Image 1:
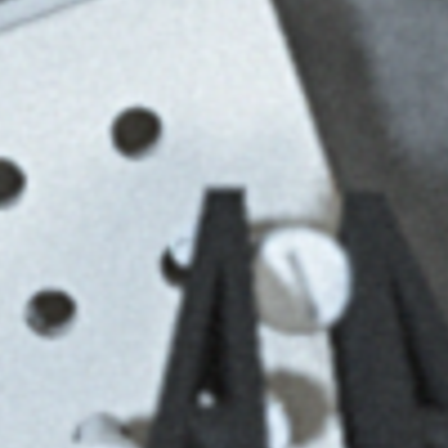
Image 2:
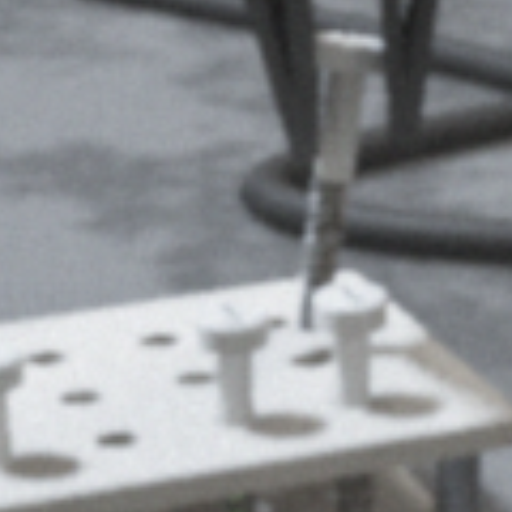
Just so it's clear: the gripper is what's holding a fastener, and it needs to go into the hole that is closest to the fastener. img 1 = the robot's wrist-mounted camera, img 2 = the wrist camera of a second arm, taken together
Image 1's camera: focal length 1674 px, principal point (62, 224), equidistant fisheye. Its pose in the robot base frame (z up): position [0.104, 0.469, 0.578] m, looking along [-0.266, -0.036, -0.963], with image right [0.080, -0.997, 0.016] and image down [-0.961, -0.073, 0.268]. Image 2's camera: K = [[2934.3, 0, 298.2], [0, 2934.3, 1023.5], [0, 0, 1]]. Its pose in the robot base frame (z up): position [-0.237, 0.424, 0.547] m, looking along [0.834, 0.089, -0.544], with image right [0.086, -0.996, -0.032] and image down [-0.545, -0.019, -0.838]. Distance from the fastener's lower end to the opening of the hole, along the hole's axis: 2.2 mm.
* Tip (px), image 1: (191, 242)
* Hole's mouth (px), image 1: (186, 265)
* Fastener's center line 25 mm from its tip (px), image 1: (280, 275)
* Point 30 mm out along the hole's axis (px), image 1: (222, 387)
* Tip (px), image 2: (311, 331)
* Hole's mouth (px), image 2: (310, 360)
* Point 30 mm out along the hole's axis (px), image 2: (301, 74)
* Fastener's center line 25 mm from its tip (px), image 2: (345, 89)
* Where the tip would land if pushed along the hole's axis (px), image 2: (312, 351)
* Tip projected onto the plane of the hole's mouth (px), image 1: (189, 235)
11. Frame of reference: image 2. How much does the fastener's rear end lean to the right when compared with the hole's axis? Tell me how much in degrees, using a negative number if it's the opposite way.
10
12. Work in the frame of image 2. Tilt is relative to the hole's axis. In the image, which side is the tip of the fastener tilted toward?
Left
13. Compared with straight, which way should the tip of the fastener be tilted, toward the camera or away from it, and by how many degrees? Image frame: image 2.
Away from the camera, 10°
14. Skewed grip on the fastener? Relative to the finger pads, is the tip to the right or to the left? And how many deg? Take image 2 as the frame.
Left, 11°
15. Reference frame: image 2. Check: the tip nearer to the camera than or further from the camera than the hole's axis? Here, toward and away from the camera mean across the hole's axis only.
Further
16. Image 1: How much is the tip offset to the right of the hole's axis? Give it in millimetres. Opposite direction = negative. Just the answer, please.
1.0
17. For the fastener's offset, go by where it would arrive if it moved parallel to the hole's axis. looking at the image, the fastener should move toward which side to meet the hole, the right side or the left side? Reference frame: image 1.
the left side
